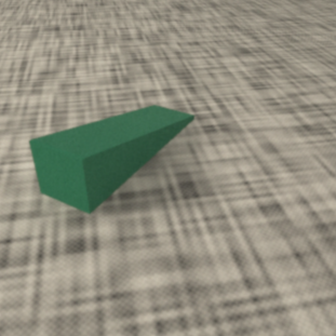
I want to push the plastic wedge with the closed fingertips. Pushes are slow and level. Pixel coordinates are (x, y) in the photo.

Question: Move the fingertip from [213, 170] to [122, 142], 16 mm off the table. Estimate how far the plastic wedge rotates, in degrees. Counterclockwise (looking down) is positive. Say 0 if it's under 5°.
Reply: 0
